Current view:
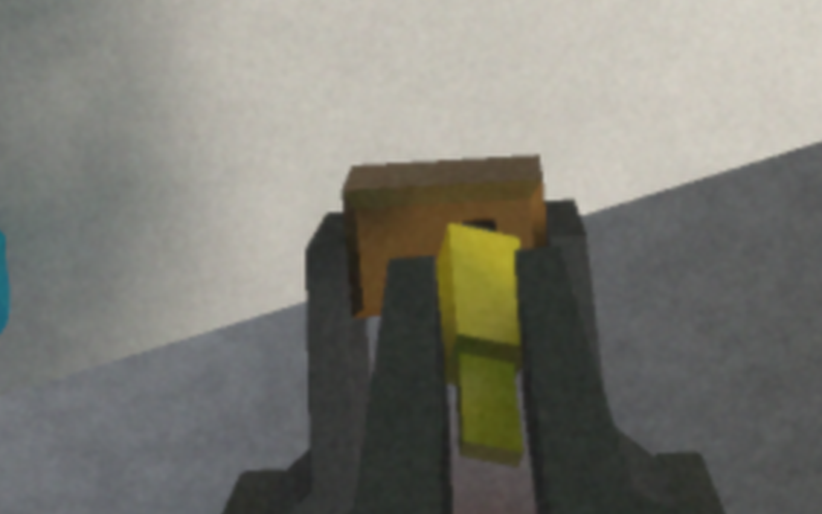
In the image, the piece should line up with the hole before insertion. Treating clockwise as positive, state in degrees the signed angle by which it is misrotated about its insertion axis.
+19°
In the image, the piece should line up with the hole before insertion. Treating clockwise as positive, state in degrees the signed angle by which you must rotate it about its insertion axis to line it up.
-19°
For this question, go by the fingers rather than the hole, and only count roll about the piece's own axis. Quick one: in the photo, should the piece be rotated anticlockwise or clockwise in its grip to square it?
It should be rotated anticlockwise in its grip.
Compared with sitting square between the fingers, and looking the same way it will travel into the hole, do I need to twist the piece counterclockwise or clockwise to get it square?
counterclockwise
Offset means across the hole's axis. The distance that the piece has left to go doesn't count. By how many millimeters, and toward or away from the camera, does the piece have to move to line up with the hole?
3.5 mm away from the camera.
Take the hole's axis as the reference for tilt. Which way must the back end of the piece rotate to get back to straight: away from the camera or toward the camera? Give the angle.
Toward the camera, 14°
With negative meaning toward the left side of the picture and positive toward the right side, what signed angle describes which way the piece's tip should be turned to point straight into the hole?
+3°
